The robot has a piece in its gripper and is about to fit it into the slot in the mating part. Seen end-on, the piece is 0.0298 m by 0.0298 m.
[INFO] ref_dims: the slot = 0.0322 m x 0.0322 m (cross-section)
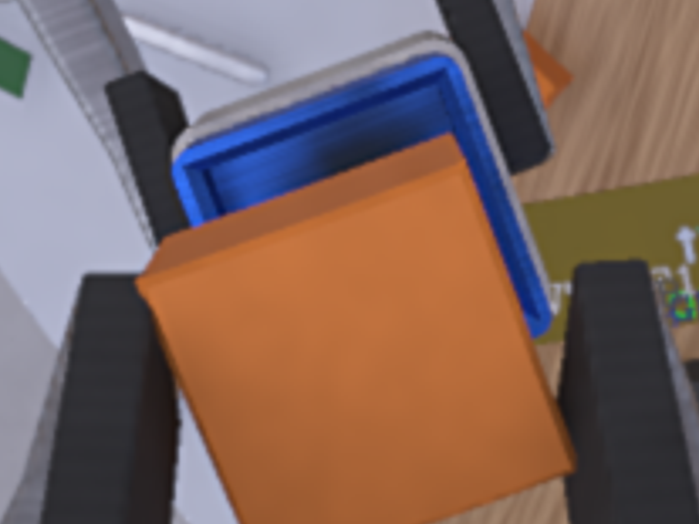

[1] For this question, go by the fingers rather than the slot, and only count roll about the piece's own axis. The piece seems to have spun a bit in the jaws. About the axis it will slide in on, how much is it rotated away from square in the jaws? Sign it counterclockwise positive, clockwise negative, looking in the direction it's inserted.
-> 19.4°
